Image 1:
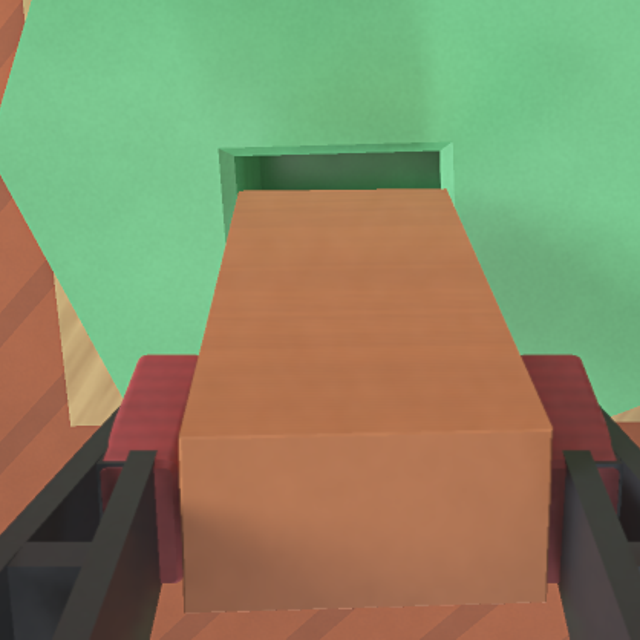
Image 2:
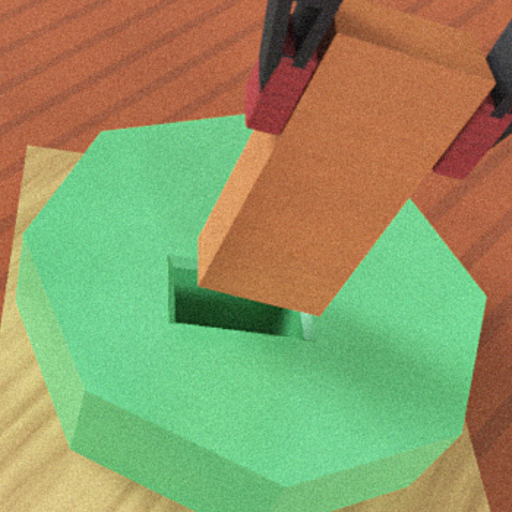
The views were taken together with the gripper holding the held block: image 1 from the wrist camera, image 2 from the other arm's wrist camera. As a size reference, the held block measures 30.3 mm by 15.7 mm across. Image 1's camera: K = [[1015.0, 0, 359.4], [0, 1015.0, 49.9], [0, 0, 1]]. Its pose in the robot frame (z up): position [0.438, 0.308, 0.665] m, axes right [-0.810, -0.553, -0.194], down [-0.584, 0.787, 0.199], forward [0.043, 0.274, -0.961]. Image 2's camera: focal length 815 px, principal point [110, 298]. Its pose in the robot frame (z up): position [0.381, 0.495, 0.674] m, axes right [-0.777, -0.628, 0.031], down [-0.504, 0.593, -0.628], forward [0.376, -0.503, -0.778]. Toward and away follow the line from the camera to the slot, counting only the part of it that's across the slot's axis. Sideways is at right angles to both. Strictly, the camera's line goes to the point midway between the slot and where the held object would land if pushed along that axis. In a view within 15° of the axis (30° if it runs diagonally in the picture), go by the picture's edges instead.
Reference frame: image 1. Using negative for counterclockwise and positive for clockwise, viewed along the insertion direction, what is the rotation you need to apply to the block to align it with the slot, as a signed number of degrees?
-3°
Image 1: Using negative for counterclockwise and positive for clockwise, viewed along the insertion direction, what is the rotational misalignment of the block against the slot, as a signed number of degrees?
+3°
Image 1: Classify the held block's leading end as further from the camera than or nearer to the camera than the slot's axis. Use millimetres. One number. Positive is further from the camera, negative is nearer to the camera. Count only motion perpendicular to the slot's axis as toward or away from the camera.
0.6
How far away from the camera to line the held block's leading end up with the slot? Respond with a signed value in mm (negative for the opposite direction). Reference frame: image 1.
-0.6
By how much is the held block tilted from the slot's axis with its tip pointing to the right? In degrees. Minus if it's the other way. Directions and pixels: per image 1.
-6
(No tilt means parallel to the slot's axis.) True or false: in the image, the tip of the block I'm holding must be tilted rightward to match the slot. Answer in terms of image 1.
True
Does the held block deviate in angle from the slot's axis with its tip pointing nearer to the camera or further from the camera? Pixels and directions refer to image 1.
further
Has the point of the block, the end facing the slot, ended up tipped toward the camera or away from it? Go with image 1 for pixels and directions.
Away from it
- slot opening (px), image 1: [338, 212]
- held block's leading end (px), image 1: [343, 241]
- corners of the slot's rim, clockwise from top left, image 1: [231, 160], [440, 154], [443, 263], [239, 267]
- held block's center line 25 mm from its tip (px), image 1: [349, 311]
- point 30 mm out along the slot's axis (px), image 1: [317, 295]
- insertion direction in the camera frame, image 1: [0.06, -0.20, 0.98]
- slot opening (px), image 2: [240, 297]
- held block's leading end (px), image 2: [257, 277]
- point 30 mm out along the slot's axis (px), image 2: [279, 212]
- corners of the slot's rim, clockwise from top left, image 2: [175, 261], [298, 278], [307, 334], [176, 317]
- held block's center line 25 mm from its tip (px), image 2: [304, 202]
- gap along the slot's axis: 9.4 mm
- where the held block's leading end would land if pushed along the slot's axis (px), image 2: [246, 301]
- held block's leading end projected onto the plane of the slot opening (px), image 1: [347, 218]
